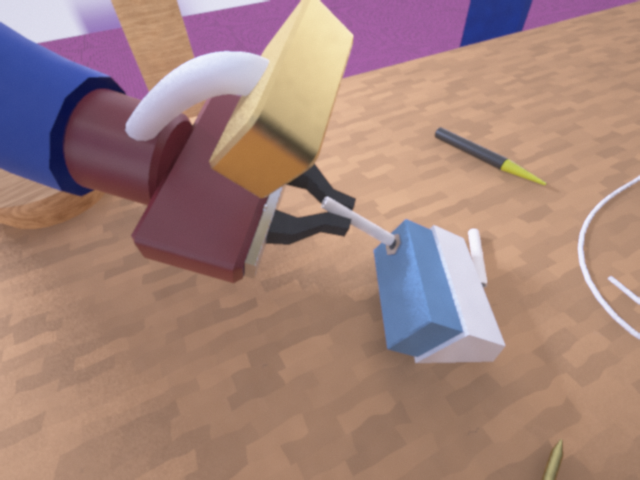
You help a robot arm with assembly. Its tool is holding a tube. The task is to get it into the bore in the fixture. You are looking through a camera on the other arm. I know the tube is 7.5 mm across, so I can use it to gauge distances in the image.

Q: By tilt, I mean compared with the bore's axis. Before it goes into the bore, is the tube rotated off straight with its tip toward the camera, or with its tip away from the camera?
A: It's rotated with its tip toward the camera.

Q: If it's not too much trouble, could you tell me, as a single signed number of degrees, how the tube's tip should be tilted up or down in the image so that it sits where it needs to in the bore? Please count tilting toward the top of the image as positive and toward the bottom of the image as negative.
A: +7°

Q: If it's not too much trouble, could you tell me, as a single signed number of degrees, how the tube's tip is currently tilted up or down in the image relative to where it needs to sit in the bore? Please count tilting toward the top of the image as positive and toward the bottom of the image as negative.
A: -7°

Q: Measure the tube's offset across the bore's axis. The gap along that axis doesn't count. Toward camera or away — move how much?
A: 3 mm away from the camera.

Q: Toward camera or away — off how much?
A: 3 mm toward the camera.

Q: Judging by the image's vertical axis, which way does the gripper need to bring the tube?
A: Down

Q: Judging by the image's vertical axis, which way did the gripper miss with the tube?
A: Up
